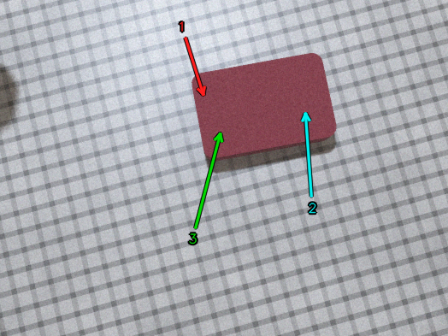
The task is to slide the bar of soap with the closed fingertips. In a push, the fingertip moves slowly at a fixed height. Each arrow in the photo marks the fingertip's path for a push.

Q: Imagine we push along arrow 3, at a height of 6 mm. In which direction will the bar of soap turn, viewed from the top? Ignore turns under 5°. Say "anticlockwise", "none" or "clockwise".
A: clockwise
